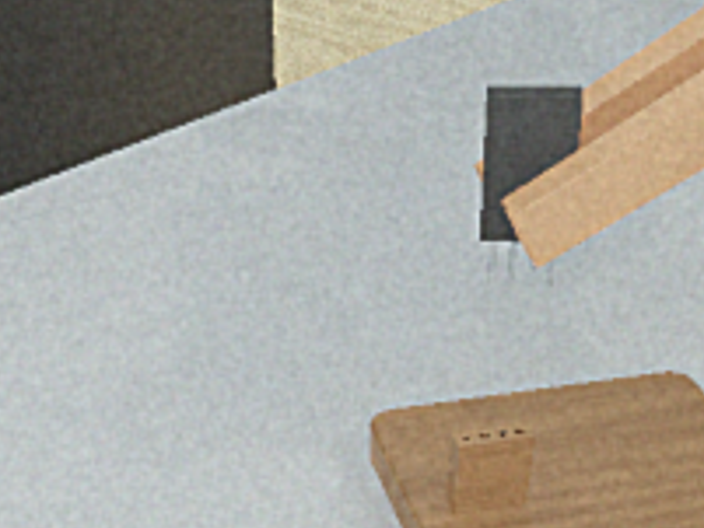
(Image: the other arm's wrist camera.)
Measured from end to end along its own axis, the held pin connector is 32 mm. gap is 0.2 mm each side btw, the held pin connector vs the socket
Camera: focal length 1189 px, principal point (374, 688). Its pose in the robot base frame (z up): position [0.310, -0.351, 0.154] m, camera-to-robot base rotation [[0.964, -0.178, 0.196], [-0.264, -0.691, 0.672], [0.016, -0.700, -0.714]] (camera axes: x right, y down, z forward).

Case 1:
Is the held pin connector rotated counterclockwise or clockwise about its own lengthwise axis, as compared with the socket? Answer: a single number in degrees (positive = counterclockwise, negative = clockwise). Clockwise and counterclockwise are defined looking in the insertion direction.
-20

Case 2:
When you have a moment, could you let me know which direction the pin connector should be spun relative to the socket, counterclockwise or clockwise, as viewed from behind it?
Counterclockwise

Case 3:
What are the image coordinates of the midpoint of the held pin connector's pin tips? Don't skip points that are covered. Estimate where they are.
(520, 284)

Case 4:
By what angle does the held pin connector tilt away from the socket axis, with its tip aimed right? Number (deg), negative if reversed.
2

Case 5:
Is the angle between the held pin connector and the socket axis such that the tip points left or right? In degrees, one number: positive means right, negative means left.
2

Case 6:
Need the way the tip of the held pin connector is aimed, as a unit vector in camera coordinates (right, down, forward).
[0.02, 0.69, 0.72]

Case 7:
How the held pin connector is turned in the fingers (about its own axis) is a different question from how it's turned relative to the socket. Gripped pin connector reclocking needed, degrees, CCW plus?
+20°

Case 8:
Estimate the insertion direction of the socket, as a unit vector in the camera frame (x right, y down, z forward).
[-0.02, 0.70, 0.71]

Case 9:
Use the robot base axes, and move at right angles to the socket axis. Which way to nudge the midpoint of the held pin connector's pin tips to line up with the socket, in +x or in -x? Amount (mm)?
-x, 2.5 mm

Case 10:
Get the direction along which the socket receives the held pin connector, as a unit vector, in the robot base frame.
[0.00, 0.00, -1.00]

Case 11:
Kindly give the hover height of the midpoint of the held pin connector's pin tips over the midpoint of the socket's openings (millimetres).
30.1 mm

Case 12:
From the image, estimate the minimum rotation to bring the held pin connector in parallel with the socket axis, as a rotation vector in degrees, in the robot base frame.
[0, 2, 0]

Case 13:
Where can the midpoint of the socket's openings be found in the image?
(493, 434)

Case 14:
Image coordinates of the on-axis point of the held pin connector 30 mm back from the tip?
(533, 104)

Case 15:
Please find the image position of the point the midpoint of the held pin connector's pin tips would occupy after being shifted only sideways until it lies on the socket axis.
(508, 287)
